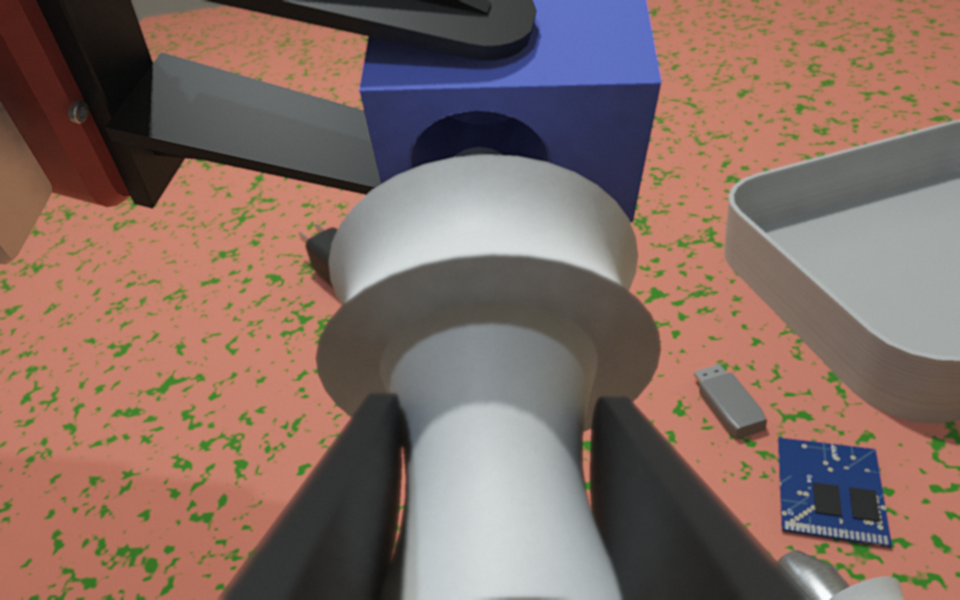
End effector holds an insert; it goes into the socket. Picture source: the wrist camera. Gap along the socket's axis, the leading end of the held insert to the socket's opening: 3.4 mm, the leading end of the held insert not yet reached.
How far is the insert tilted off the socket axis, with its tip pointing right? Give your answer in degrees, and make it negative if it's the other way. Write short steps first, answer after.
Tip at [478, 172]
50 mm back along its center line: [491, 410]
If it were straight, that would be at [472, 428]
The difference has a component of 17.5 px right
At about 7.13 px/mm, that's 17.5 / 7.13 = 2.5 mm
Its tail end leans asin(2.5 / 50) = 3° that way, so its tip points left
Answer: -3
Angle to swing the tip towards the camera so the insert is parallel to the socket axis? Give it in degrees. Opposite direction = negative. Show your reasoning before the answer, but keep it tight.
Tip at [478, 172]
50 mm back along its center line: [491, 410]
If it were straight, that would be at [472, 428]
The difference has a component of 15.8 px towards the camera
At about 2.97 px/mm, that's 15.8 / 2.97 = 5.3 mm
Its tail end leans asin(5.3 / 50) = 6° that way, so its tip points away from the camera
Answer: 6
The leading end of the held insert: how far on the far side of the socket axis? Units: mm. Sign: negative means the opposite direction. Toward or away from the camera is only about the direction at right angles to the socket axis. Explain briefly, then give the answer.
Tip at [478, 172], socket at [479, 166]
Gap along the axis ≈ 3.4 mm
Pushed straight in, it lands at [479, 159]
Its miss has a component of 7.5 px towards the camera
Scale that way ≈ 3.85 px/mm
Offset = 7.5 / 3.85 = 1.9 mm
Answer: -1.9
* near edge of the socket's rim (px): [480, 113]
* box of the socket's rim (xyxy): [410, 113, 548, 211]
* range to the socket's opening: 13.6 cm
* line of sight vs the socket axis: 46°
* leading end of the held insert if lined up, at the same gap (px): [479, 179]
